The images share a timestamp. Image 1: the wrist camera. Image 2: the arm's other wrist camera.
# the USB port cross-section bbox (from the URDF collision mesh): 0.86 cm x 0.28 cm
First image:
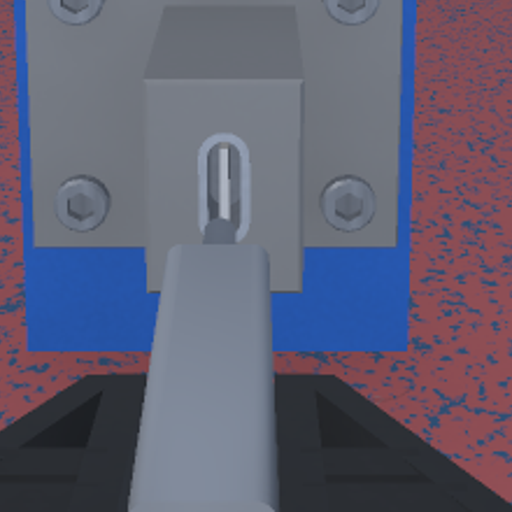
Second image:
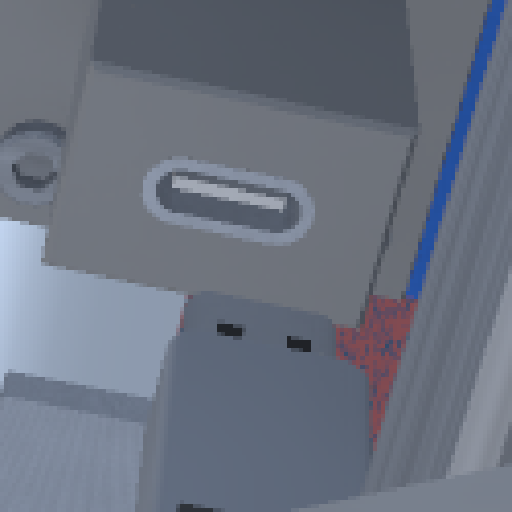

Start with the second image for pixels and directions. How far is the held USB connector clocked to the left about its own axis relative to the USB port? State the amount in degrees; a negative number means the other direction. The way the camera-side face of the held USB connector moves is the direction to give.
0

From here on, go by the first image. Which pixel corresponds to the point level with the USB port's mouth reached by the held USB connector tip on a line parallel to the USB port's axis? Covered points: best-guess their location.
(223,212)

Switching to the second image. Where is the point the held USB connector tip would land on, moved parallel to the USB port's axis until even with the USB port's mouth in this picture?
(262,209)

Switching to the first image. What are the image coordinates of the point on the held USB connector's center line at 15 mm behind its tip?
(215,364)

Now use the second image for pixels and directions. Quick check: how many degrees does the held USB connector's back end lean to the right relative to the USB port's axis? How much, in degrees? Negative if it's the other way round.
-1

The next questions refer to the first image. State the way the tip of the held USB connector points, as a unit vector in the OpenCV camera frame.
[-0.01, -0.18, 0.98]

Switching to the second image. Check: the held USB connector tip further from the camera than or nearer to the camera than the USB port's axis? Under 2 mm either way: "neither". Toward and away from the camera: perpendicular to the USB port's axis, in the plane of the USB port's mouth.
neither

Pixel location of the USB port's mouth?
(228,201)

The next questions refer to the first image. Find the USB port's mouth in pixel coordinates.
(224,189)

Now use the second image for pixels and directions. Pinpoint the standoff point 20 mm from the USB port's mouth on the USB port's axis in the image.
(217,424)

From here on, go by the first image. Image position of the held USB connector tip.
(220,267)

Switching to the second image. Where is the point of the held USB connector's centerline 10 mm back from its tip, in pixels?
(255,441)

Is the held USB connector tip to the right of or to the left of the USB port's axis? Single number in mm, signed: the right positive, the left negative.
2

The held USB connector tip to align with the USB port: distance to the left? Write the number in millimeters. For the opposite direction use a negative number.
2

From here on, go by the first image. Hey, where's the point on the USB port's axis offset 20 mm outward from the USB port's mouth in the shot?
(217,298)

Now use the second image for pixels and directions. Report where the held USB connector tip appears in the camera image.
(260,320)

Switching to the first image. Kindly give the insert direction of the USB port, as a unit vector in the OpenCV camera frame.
[0.00, -0.20, 0.98]
